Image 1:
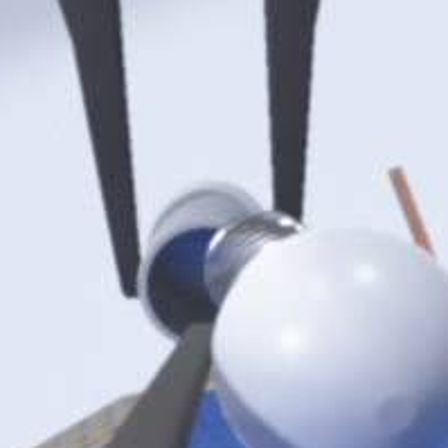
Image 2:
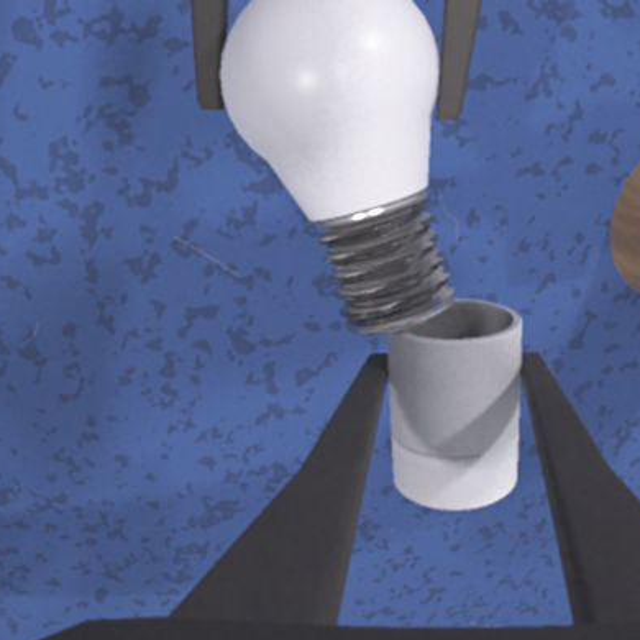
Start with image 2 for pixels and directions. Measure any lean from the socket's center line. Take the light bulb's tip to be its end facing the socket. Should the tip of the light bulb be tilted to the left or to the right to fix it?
The tip should be tilted to the left.

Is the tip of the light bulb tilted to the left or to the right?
The tip is tilted to the right.

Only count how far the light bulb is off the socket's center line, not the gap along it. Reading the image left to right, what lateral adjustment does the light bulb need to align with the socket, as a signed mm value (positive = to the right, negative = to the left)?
+11.9 mm

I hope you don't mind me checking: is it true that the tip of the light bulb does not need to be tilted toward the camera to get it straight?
Yes

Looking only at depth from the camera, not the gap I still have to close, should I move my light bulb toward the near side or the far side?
Toward the far side.
